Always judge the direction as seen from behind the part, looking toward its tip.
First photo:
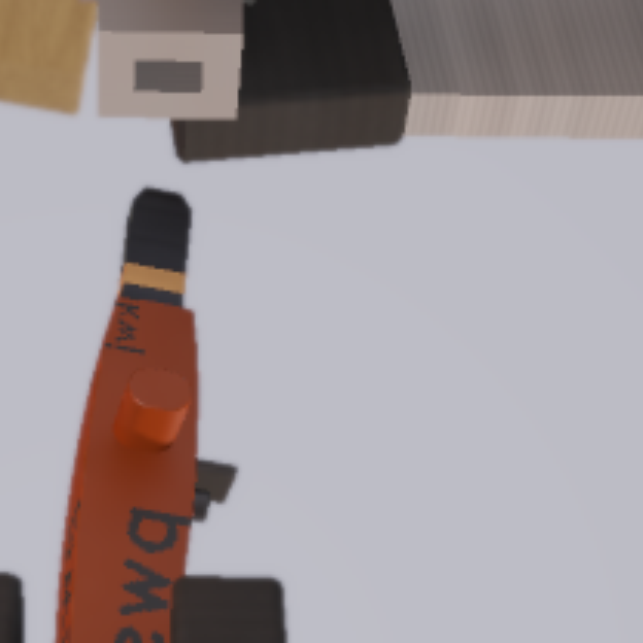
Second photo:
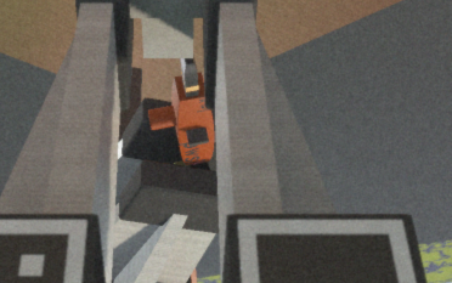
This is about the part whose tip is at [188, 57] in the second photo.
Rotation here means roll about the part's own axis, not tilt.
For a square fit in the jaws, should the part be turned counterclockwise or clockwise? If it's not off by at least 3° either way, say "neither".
Counterclockwise
